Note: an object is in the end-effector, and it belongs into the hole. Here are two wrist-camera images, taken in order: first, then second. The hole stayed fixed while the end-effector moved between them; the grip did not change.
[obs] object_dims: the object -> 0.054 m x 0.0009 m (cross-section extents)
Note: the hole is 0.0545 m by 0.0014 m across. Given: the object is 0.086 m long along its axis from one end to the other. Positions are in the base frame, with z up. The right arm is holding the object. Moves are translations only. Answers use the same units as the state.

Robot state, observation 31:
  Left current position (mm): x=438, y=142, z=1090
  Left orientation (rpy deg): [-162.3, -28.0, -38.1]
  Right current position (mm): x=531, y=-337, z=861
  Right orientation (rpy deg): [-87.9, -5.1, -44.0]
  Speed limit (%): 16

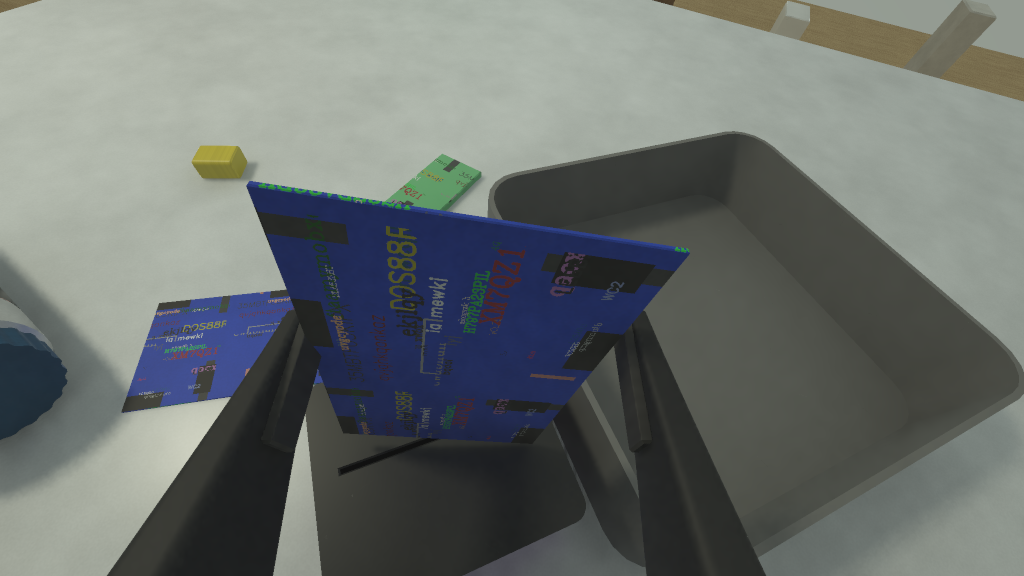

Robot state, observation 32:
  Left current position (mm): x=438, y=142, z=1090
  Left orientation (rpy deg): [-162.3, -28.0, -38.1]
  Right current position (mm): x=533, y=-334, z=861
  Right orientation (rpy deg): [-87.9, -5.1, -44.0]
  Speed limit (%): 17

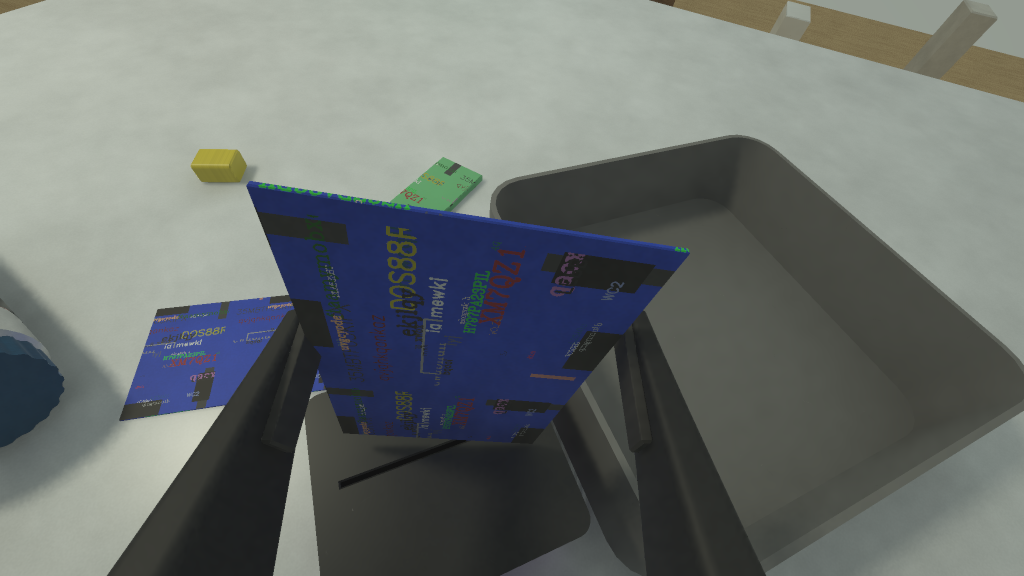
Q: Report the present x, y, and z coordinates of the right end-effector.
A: x=533, y=-334, z=861
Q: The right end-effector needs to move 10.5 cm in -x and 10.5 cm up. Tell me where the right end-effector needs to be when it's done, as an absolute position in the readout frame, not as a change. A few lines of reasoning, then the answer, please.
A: Now at x=533, y=-334, z=861
Move by x=-105, y=0, z=105
x: 533 - 105 = 428
y: -334 + 0 = -334
z: 861 + 105 = 966
So: x=428, y=-334, z=966
